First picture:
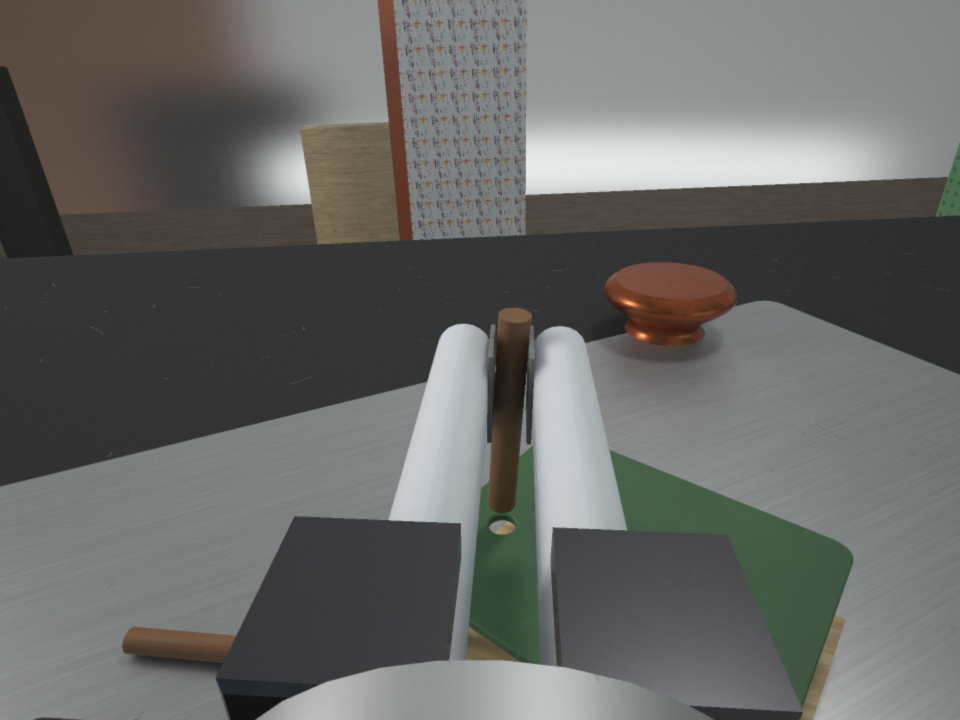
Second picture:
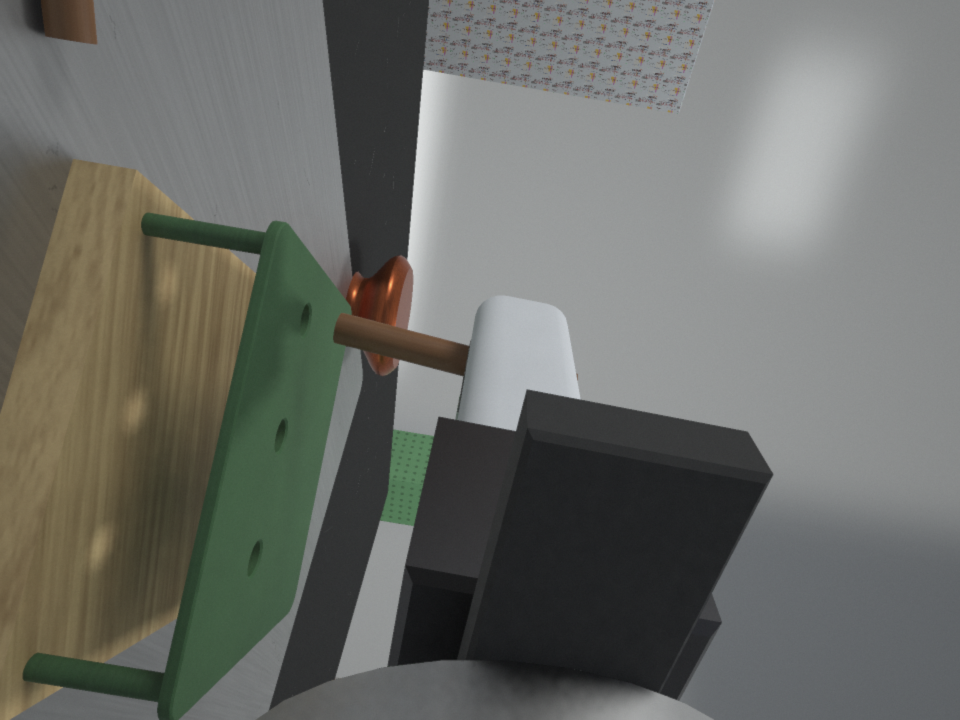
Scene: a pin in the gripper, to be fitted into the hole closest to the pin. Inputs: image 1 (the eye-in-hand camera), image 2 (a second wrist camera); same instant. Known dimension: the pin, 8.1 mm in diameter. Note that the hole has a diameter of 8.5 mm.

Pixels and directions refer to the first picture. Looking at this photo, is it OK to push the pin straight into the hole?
Not yet. Swing the pin's rear end 3.7° left and 3.7° away from the camera, pivoting on its leading end. Move the pin 1.2 mm away from the camera. Then guide it straight in.
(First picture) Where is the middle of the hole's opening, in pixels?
(502, 523)
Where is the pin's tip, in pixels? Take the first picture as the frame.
(501, 503)
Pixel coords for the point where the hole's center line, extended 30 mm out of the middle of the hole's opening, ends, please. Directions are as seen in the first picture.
(500, 442)
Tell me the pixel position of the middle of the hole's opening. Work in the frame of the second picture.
(306, 320)
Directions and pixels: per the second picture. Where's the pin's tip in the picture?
(338, 327)
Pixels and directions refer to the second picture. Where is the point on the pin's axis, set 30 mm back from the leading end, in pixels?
(451, 357)
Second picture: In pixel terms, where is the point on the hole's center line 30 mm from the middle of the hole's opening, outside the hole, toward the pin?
(420, 339)
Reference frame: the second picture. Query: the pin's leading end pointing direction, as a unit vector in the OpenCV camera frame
[-0.97, -0.25, 0.01]
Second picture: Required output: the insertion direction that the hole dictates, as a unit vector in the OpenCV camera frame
[-0.99, -0.17, -0.01]
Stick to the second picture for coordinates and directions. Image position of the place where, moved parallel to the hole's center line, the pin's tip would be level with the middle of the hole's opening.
(304, 322)
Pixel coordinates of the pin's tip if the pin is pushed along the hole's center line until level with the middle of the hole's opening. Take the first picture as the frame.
(501, 526)
